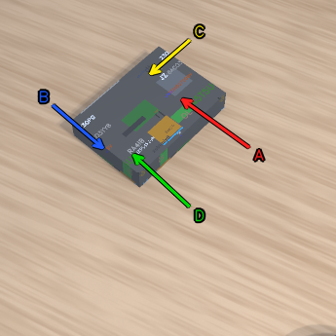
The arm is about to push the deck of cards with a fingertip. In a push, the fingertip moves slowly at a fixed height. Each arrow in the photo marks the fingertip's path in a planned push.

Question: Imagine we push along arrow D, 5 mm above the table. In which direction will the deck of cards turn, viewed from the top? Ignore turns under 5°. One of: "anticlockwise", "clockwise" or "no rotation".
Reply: clockwise
